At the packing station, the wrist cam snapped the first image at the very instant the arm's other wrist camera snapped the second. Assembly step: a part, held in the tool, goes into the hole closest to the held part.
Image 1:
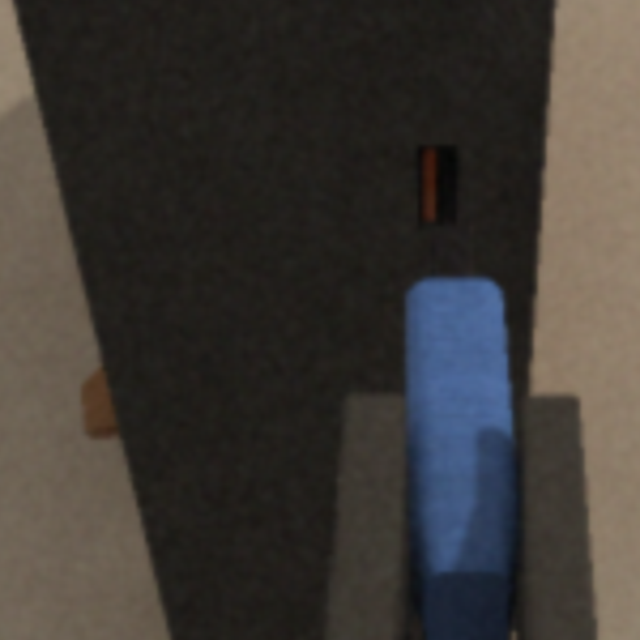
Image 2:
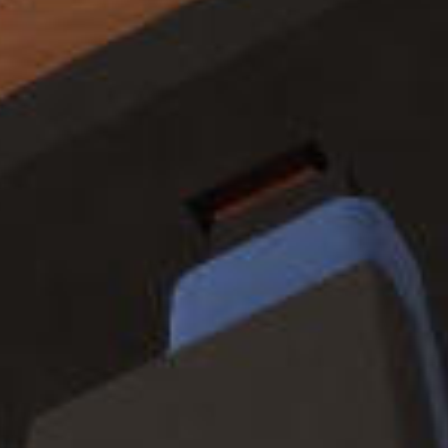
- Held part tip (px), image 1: (451, 266)
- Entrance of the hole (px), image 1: (437, 190)
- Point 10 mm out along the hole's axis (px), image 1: (436, 244)
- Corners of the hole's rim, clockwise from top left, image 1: (416, 145), (459, 145), (458, 233), (417, 233)
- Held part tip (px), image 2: (290, 215)
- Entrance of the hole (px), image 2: (261, 193)
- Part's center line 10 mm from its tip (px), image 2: (294, 274)
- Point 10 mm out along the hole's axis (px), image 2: (264, 250)
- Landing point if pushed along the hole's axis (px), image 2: (285, 160)
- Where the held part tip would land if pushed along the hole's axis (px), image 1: (452, 213)

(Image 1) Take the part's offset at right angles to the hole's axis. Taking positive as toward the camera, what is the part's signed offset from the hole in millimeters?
-3.2 mm

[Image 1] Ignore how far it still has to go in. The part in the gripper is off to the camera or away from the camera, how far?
Away from the camera, 3.2 mm.

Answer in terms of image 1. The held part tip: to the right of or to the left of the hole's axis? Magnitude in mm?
1.8 mm right

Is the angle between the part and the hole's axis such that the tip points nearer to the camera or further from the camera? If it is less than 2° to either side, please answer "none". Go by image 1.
none

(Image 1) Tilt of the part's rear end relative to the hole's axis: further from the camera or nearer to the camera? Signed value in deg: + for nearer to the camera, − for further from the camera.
0

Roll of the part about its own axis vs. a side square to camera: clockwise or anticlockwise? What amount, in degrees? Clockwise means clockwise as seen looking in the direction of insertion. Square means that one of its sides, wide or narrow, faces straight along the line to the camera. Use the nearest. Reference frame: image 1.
1° clockwise

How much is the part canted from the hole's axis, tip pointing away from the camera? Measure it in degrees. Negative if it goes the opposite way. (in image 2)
2
